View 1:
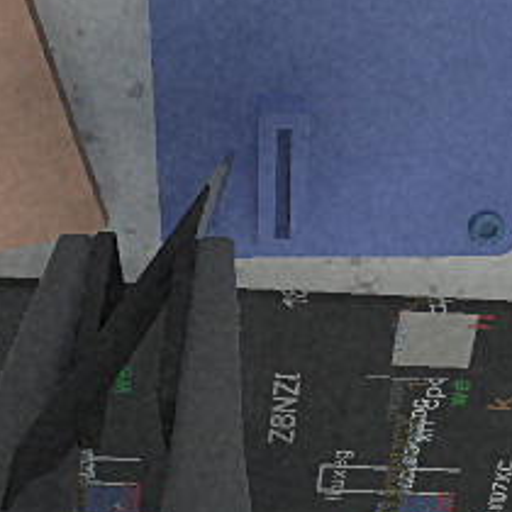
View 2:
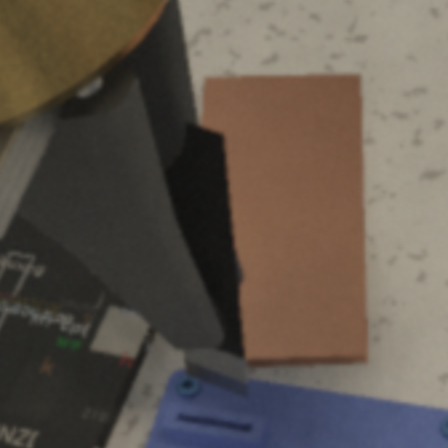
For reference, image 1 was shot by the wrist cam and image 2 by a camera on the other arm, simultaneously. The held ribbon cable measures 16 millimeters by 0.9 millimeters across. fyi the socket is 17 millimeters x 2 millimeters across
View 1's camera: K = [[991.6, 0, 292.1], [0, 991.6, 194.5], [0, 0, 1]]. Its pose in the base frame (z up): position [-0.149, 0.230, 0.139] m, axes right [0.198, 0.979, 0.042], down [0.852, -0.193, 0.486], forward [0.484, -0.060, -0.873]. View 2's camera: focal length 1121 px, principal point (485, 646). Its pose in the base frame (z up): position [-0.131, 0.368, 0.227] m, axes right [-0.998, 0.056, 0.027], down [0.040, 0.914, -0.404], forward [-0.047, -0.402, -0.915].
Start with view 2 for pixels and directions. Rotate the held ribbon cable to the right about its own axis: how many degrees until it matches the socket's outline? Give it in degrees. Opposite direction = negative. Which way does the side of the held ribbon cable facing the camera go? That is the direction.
17
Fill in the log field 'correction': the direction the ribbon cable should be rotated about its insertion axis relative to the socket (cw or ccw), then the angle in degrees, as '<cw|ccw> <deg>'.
ccw 17
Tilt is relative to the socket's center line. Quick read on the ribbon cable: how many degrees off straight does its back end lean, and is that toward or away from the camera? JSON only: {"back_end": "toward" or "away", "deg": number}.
{"back_end": "away", "deg": 15}
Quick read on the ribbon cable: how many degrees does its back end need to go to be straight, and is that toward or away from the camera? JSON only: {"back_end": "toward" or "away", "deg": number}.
{"back_end": "toward", "deg": 15}
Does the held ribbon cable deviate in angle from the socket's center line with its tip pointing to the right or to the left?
left
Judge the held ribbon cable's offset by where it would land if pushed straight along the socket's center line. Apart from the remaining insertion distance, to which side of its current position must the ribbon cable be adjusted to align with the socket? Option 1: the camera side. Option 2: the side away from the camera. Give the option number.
1
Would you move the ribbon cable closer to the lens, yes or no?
Yes
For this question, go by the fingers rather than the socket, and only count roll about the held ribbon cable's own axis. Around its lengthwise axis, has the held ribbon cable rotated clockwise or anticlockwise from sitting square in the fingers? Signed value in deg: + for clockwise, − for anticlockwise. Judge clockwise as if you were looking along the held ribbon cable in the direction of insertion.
17
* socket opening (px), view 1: (283, 186)
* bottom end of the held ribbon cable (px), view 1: (217, 198)
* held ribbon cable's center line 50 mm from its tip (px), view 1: (45, 449)
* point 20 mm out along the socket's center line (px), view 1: (288, 267)
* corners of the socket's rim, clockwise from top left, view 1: (276, 129), (291, 129), (289, 239), (275, 239)
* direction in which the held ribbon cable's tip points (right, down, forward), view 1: [0.25, -0.46, 0.85]
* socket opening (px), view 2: (214, 421)
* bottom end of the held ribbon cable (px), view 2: (217, 385)
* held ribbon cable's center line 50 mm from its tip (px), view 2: (191, 164)
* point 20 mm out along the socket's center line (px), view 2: (195, 363)
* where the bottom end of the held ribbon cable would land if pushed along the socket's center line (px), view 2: (218, 388)
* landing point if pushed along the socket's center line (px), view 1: (217, 195)
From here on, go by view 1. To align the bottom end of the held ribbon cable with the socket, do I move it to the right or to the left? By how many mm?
right, 8.9 mm
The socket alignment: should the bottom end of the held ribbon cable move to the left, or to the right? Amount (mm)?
right, 8.9 mm
